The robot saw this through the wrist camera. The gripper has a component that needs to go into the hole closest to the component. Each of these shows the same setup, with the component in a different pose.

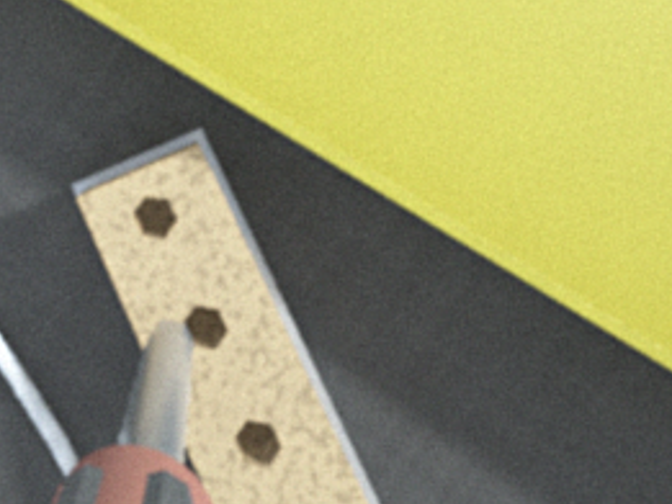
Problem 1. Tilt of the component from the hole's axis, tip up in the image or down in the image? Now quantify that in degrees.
Up, 2°

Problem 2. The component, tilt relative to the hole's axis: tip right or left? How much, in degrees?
Right, 3°

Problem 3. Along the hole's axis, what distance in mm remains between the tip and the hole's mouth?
Hard to tell from nearly end-on: probably 0 to 22 mm. A look from the side would settle it.

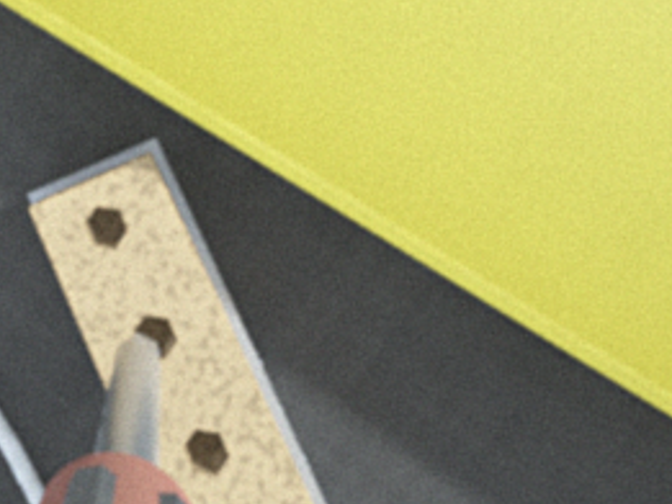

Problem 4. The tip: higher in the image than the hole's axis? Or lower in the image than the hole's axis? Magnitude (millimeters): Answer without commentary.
Lower, 1.2 mm

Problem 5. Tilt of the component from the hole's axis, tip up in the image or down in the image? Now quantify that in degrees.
0°

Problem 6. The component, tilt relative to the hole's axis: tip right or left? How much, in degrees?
0°

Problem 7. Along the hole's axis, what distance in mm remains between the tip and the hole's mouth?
Hard to tell from nearly end-on: probably 0 to 21 mm. A look from the side would settle it.

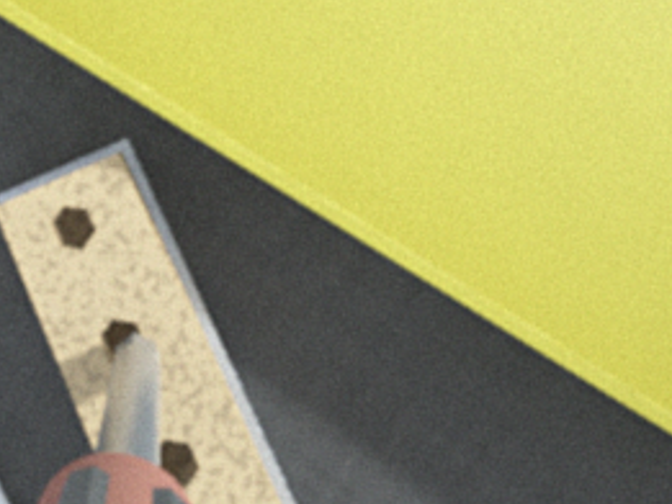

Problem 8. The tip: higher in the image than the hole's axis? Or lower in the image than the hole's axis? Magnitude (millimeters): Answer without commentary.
Lower, 2.1 mm

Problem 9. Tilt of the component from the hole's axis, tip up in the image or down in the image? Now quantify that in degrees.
Up, 2°

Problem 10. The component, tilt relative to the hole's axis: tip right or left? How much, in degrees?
Right, 1°

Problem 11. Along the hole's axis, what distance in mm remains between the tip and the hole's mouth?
Hard to tell from nearly end-on: probably 0 to 12 mm. A look from the side would settle it.

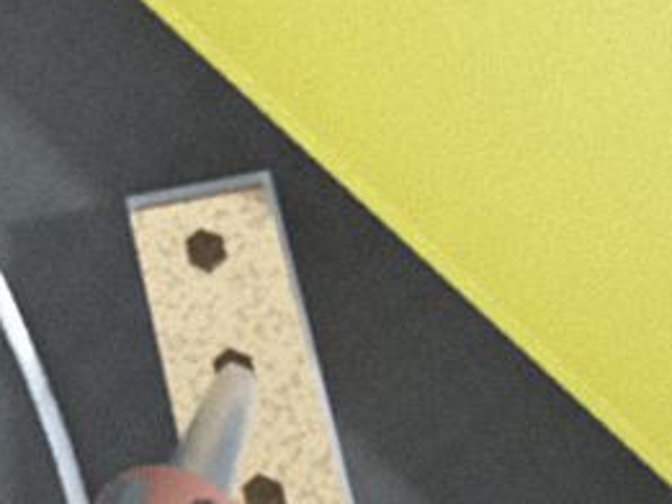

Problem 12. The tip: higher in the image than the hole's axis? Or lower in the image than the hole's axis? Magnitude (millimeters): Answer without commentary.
Higher, 0.1 mm

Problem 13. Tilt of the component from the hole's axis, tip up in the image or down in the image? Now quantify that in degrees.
Down, 2°

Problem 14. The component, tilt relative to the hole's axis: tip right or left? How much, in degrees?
Right, 6°

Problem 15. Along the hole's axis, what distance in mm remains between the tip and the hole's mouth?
Hard to tell from nearly end-on: probably 0 to 22 mm. A look from the side would settle it.

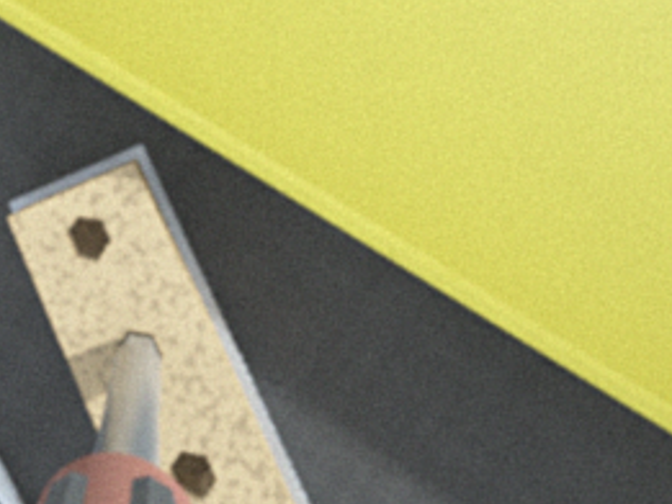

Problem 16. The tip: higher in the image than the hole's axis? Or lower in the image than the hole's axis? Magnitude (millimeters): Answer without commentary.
0.0 mm

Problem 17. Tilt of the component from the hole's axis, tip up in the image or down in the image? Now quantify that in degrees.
0°

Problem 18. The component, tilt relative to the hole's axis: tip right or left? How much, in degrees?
0°

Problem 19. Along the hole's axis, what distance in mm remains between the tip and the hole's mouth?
Hard to tell from nearly end-on: probably 0 to 11 mm. A look from the side would settle it.

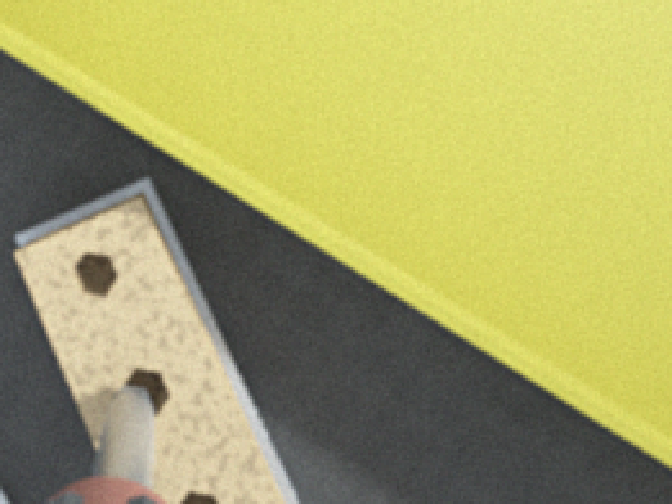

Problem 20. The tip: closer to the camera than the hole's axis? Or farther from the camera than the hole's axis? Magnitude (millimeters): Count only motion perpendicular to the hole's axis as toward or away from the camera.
Farther, 3.1 mm

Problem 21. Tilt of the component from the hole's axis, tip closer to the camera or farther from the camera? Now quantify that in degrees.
Farther, 4°

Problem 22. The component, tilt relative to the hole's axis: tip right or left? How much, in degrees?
0°

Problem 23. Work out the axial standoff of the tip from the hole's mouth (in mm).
1.4 mm

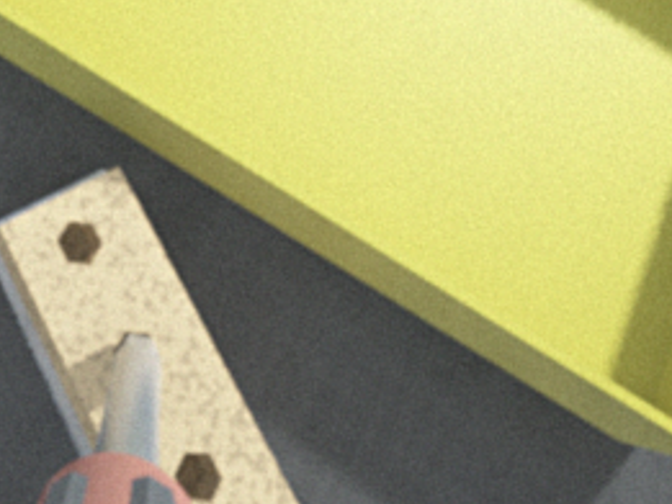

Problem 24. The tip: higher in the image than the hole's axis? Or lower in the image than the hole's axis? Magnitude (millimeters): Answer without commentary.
0.0 mm

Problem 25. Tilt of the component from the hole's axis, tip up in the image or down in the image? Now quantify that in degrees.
Up, 14°

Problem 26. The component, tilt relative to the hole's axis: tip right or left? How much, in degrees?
Right, 16°

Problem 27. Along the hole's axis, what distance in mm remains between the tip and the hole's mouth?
Hard to tell from nearly end-on: probably 0 to 12 mm. A look from the side would settle it.

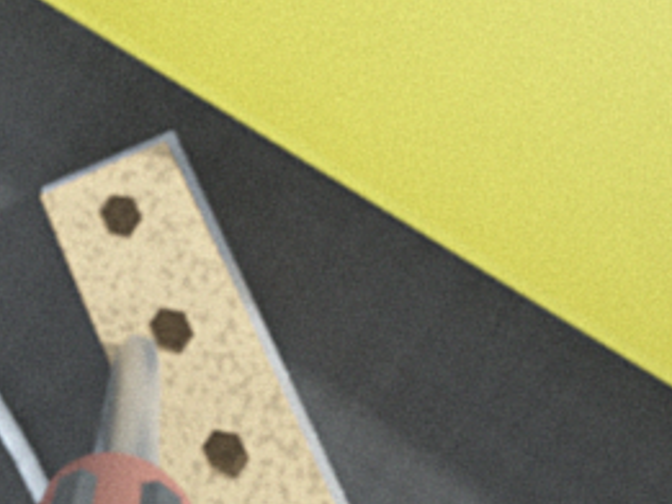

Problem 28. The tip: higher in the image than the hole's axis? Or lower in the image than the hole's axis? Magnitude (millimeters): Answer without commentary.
Lower, 4.7 mm

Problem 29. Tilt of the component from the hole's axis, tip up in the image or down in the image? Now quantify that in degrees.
Up, 4°

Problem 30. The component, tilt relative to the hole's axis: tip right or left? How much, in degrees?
Left, 2°

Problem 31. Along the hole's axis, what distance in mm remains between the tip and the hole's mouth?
Hard to tell from nearly end-on: probably 0 to 13 mm. A look from the side would settle it.
